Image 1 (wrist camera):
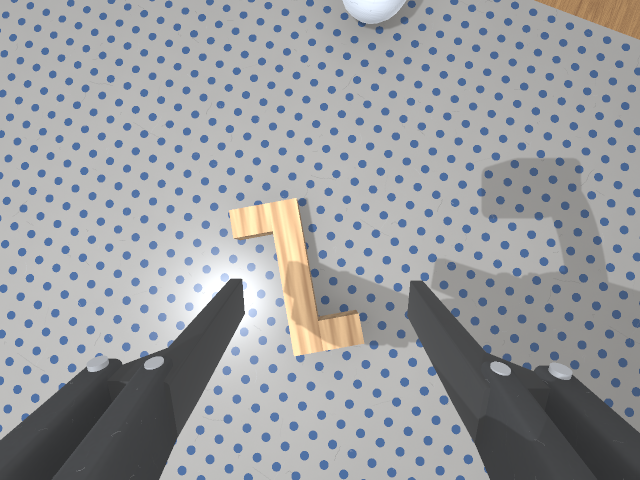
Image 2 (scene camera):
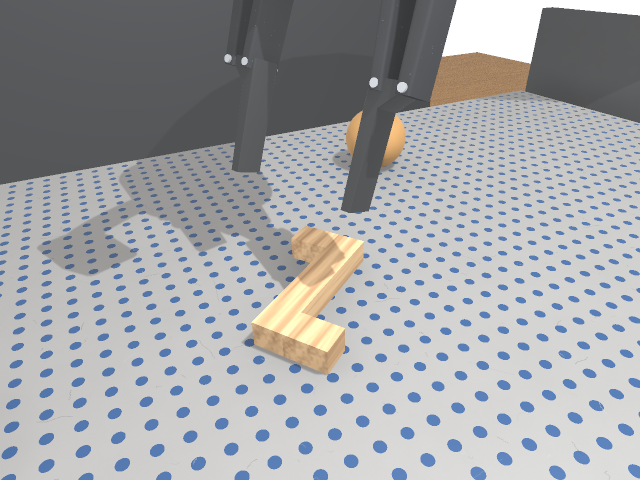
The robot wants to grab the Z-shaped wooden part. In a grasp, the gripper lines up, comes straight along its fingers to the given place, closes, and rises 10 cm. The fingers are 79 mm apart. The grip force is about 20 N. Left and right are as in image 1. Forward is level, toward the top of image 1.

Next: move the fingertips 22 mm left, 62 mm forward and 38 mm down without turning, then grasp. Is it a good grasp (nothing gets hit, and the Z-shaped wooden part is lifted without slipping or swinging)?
No

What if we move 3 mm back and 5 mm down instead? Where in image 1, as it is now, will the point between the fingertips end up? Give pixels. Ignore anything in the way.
(325, 303)

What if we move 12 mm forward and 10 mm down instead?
(326, 271)
